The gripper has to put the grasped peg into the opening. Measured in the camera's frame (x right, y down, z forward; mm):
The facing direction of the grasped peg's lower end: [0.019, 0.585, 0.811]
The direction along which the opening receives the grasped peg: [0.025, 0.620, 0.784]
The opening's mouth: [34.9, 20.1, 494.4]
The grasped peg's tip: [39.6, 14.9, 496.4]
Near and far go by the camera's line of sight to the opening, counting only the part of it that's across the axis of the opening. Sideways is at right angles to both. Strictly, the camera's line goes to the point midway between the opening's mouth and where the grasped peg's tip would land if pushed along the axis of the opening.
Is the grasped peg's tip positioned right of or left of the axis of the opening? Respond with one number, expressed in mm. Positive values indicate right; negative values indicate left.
4.1

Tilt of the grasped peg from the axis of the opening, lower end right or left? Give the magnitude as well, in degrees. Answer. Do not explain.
0.5° left

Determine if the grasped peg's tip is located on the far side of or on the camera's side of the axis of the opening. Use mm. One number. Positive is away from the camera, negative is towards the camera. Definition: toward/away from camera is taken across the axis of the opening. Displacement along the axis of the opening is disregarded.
5.7

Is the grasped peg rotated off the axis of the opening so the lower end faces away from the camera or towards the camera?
away
